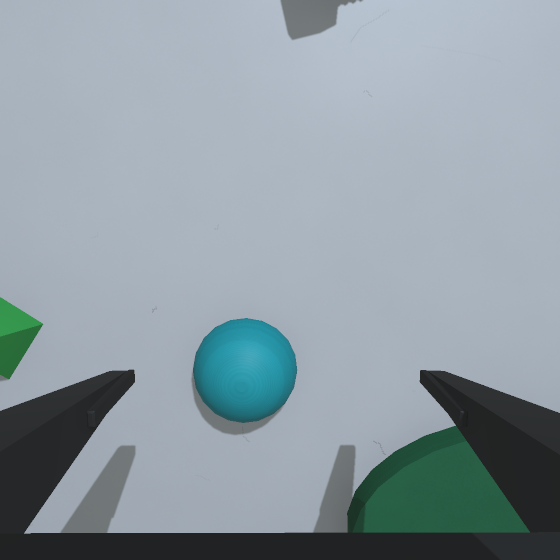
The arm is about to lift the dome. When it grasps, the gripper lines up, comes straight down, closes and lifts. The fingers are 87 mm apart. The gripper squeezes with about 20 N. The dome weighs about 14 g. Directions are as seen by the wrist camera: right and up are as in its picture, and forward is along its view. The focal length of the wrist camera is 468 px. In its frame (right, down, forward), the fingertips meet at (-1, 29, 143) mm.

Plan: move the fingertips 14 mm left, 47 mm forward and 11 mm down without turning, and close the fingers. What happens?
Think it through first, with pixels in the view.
Open fingertips: (135, 379) and (349, 379)
Their height above the table: 14 mm
Way in: clear.
The fingers overlap it by 8 mm from their tips.
They meet a corner or a slope.
That's too steep for friction to hold.
Answer: It slips out of the fingers as they lift.
